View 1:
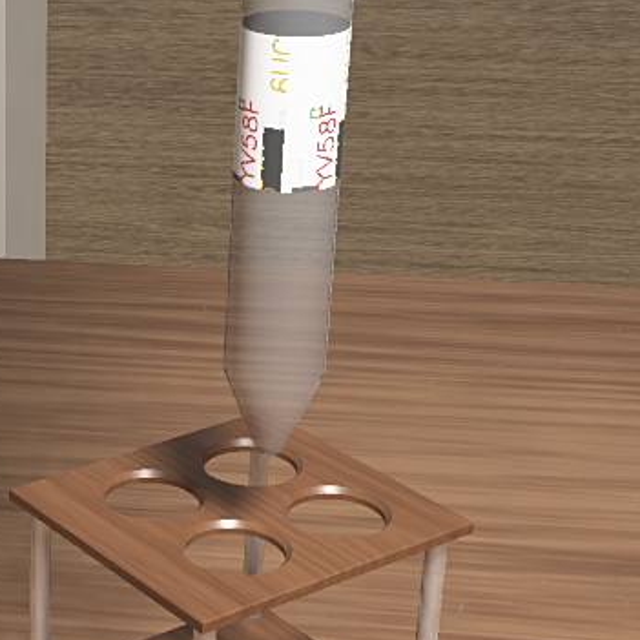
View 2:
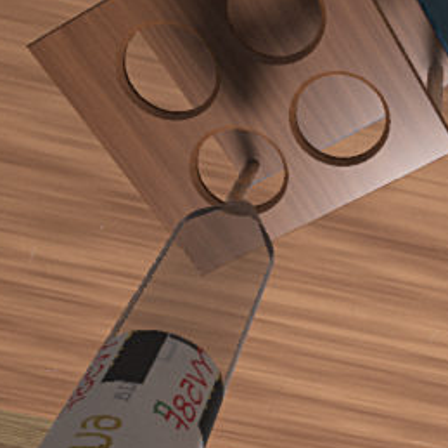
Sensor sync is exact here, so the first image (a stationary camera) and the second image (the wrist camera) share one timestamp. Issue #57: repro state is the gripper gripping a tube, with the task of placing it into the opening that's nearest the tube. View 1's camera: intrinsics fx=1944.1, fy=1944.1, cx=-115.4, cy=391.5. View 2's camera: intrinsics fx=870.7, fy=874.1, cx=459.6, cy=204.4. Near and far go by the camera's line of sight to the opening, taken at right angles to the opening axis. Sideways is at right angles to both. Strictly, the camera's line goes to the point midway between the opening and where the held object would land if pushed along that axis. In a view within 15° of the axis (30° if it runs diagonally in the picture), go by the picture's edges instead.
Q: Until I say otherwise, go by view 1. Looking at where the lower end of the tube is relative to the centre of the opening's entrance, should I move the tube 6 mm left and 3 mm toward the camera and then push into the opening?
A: Yes. It's already straight, so go ahead.
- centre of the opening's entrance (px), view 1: [235, 546]
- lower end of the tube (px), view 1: [268, 449]
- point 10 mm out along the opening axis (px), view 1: [237, 508]
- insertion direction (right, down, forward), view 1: [0.03, 0.91, 0.42]
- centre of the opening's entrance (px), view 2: [239, 172]
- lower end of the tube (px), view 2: [243, 210]
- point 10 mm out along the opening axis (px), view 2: [229, 188]
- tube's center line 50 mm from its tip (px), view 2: [181, 335]
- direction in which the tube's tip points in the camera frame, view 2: [0.00, -0.45, 0.89]
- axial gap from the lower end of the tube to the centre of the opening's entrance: 24 mm
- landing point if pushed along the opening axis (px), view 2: [264, 168]
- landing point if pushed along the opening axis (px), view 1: [262, 543]
